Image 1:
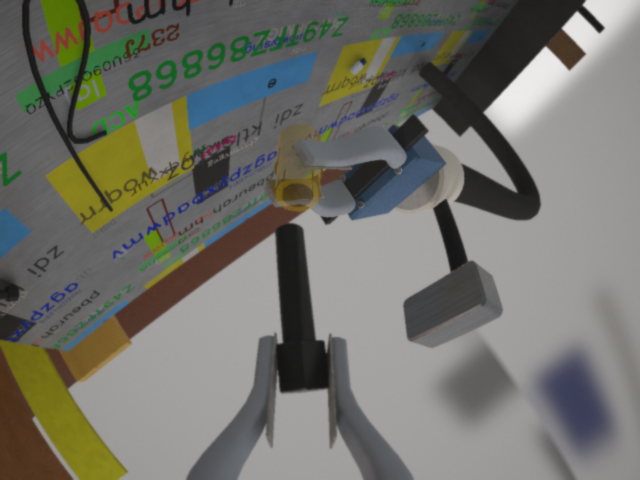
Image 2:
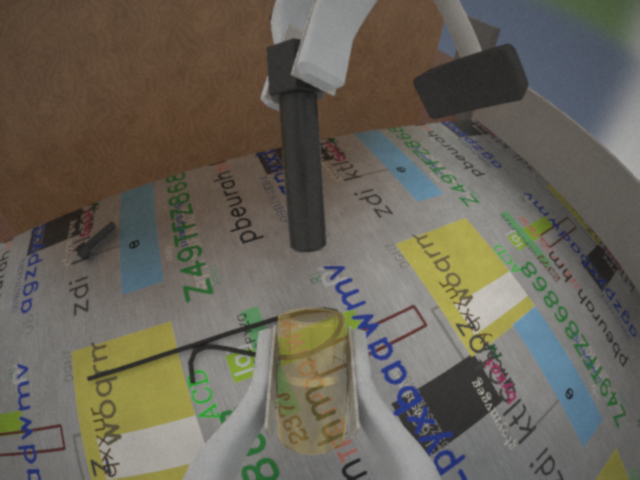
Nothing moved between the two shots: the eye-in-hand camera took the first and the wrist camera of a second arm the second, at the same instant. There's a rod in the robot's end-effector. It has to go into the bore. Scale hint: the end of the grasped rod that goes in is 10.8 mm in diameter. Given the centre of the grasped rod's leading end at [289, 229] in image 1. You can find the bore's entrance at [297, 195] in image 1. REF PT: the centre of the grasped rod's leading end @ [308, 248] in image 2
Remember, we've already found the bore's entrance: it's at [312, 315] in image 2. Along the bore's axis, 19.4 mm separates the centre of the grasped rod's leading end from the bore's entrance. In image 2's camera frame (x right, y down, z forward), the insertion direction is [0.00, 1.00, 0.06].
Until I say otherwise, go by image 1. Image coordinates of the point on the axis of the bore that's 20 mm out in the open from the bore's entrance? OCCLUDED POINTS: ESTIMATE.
[295, 231]

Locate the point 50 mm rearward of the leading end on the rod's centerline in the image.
[301, 364]

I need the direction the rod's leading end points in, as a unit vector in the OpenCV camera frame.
[-0.11, -0.87, 0.49]

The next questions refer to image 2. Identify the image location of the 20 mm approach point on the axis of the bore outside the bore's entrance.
[312, 247]

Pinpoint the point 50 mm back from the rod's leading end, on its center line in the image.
[296, 76]

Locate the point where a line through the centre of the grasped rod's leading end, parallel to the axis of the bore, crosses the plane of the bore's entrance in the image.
[308, 313]

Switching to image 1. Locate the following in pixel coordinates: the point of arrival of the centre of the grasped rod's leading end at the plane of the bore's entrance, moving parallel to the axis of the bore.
[291, 195]

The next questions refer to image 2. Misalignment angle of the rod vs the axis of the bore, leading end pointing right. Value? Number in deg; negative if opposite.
4

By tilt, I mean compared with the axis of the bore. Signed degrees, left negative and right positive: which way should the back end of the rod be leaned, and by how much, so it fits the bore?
+4°

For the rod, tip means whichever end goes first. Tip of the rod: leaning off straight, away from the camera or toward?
Away

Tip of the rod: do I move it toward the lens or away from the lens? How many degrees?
Toward the lens, 10°

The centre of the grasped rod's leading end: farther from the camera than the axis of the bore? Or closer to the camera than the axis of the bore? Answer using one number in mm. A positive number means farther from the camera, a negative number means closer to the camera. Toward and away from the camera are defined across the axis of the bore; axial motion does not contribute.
2.1

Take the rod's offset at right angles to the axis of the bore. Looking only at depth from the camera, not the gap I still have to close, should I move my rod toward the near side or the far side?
Toward the near side.
